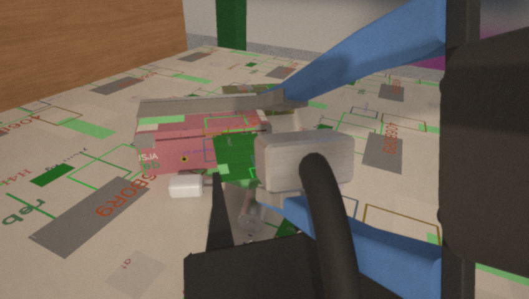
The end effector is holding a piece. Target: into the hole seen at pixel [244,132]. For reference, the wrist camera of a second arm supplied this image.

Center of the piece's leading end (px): (234, 133)
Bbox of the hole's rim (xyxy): [221, 129, 266, 135]
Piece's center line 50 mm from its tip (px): (242, 157)
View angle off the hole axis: 32°
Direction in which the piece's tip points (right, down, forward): [-0.26, -0.54, 0.80]
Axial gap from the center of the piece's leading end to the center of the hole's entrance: 0.1 mm
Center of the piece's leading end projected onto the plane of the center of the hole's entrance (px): (234, 133)
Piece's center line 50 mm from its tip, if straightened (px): (242, 157)
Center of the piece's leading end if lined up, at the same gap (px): (244, 132)
